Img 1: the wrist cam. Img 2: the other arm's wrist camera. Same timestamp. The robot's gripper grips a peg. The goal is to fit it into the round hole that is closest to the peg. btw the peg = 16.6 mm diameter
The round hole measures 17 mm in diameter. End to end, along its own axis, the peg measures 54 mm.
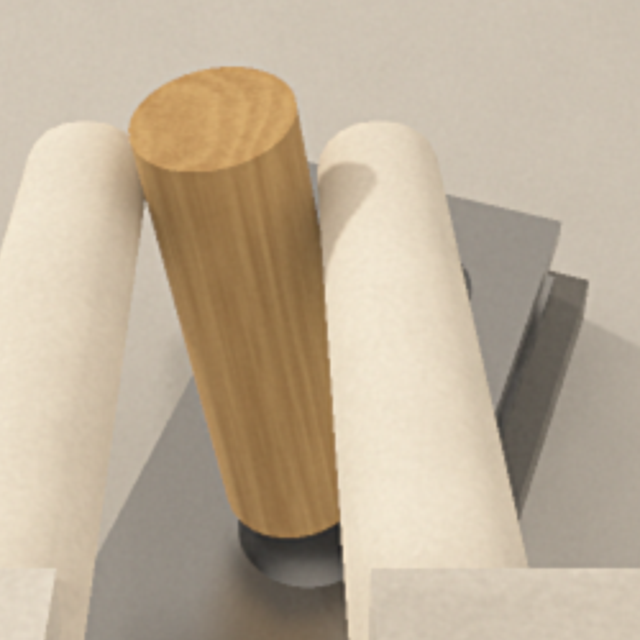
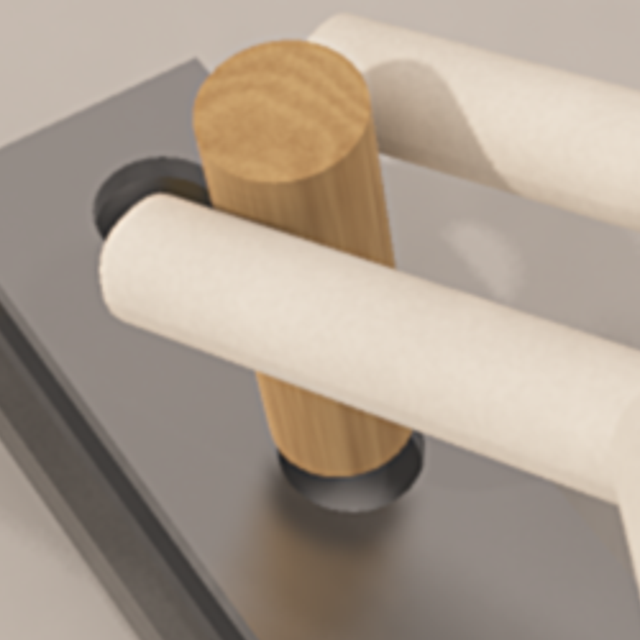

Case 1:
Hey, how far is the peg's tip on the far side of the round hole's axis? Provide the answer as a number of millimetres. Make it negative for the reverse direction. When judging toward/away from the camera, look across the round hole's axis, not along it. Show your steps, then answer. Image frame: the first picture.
The first picture: tip at (295, 480), round hole at (307, 525)
The second picture: tip at (342, 411), round hole at (351, 448)
Let g be the gap along the axis, d the offset away from the first picture's camera, and s the offset to the right in the first picture
s ≈ -1.3 mm
In the first picture it looks 5.2 mm out along the axis: 0.56 g + 0.83 d = 5.2
In the second picture it looks -1.2 mm across the axis (right is positive): -0.85 d + 0.53 s = -1.2
Solving: g = 8.4 mm, d = 0.6 mm
Final answer: 0.6

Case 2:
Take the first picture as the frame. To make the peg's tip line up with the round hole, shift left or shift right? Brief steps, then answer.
Tip at (295, 480), round hole at (307, 525)
Gap along the axis ≈ 8.4 mm
Pushed straight in, it lands at (297, 521)
Its miss has a component of 10.7 px left
Scale that way ≈ 8.27 px/mm
Offset = 10.7 / 8.27 = 1.3 mm
Final answer: right

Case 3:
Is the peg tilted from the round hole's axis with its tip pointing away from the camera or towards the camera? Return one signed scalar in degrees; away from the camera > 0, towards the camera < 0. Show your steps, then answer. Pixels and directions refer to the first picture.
Tip at (295, 480)
50 mm back along its center line: (219, 150)
If it were straight, that would be at (285, 171)
The difference has a component of 26.9 px away from the camera
At about 7.0 px/mm, that's 26.9 / 7.0 = 3.8 mm
Its rear end leans asin(3.8 / 50) = 4° that way, so its tip points towards the camera
Final answer: -4

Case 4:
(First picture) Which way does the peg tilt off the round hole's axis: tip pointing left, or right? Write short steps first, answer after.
Tip at (295, 480)
50 mm back along its center line: (219, 150)
If it were straight, that would be at (285, 171)
The difference has a component of 66.0 px left
At about 10.27 px/mm, that's 66.0 / 10.27 = 6.4 mm
Its rear end leans asin(6.4 / 50) = 7° that way, so its tip points right
Final answer: right
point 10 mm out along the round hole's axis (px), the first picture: (306, 476)
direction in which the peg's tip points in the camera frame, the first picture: [0.16, 0.77, 0.62]
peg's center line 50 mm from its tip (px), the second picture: (286, 137)
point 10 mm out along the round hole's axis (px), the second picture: (354, 398)
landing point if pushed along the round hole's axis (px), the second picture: (340, 453)

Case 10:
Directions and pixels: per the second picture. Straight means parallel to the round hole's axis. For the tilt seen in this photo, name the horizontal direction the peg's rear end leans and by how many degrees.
Left, 8°

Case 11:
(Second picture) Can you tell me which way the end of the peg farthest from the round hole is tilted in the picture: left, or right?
Left
